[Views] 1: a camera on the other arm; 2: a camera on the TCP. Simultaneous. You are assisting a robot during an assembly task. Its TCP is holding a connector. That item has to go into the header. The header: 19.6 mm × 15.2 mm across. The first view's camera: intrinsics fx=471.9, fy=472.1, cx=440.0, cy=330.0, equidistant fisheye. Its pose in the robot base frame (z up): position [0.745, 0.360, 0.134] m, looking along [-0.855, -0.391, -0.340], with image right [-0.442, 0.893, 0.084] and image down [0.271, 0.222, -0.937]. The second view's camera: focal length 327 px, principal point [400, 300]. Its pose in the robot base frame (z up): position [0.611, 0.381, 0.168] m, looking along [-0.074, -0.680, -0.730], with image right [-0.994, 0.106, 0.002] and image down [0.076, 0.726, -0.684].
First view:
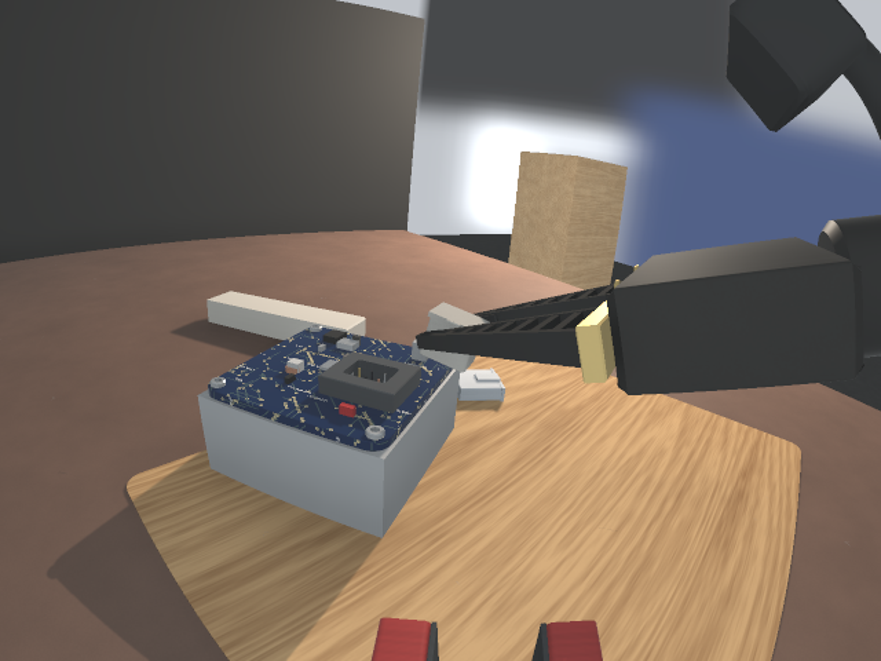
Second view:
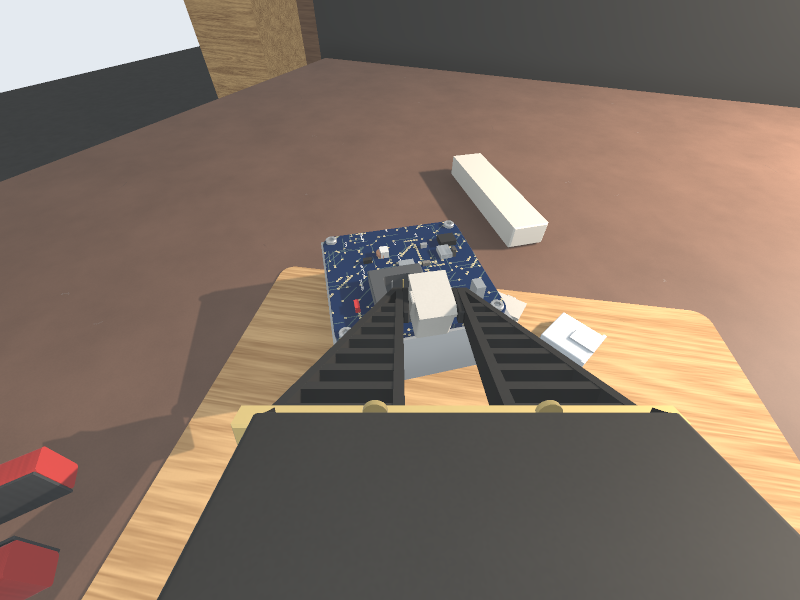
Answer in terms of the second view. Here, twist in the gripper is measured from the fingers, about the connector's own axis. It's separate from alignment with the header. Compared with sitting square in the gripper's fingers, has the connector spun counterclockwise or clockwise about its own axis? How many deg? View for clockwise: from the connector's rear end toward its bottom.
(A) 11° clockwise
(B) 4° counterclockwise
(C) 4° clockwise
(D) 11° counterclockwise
D
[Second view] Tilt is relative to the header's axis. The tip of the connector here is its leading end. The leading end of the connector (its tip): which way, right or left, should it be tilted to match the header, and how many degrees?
Right, 4°
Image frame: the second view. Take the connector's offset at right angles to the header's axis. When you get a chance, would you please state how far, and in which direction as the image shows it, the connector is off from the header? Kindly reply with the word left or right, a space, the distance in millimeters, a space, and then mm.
right 12.7 mm
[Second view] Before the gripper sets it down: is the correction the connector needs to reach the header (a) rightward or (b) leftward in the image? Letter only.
b
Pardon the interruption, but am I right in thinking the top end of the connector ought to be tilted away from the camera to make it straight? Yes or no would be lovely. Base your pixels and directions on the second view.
Yes
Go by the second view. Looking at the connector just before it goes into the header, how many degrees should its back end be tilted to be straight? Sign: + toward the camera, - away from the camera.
-11°
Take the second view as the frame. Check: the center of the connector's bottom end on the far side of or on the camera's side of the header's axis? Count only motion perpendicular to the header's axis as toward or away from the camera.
camera's side
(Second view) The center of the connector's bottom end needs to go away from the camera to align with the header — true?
yes
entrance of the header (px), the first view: [371, 370]
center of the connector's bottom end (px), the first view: [447, 357]
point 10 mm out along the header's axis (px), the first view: [372, 348]
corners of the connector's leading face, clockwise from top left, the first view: [418, 353], [432, 342], [474, 360], [463, 373]
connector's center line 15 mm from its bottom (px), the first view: [458, 323]
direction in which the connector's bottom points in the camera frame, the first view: [-0.28, 0.88, 0.39]
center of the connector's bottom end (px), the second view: [427, 316]
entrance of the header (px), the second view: [401, 287]
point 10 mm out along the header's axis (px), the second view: [401, 272]
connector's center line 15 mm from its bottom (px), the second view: [432, 297]
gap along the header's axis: 11.3 mm
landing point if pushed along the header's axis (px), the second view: [425, 332]
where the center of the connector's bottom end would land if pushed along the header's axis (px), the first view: [444, 383]
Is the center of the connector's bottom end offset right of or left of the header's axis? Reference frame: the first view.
right
